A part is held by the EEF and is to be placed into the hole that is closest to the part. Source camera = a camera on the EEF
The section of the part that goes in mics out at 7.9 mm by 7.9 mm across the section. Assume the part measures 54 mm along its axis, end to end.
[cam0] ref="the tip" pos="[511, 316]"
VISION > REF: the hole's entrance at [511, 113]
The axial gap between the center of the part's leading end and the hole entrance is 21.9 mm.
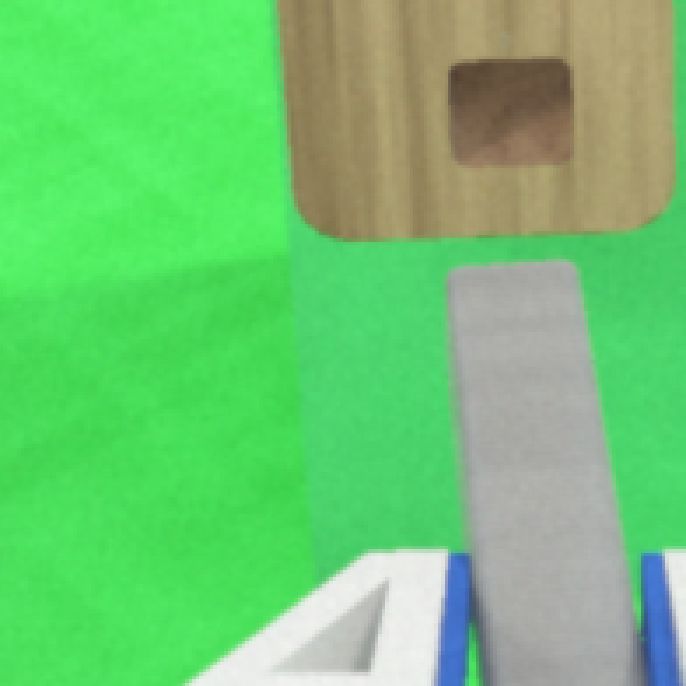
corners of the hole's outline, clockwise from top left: [446, 61], [572, 57], [575, 164], [452, 168]
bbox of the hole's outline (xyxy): [446, 57, 575, 168]
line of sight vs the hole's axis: 32.3°
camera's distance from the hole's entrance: 17.8 cm
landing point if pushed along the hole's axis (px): [511, 115]
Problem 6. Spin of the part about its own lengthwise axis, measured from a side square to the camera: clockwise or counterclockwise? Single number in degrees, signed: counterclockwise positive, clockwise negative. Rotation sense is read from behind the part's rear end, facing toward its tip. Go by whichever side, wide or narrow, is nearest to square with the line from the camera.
-5.9
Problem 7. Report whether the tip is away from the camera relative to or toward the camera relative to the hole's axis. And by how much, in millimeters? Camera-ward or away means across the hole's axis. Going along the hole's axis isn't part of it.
away, 0.2 mm
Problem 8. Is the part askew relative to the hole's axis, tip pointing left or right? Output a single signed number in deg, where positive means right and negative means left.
-5.1
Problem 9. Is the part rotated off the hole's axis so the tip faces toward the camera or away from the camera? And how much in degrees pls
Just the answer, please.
toward, 5.0°
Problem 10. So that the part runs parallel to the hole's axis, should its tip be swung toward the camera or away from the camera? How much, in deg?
away, 5.0°
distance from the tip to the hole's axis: 0.2 mm
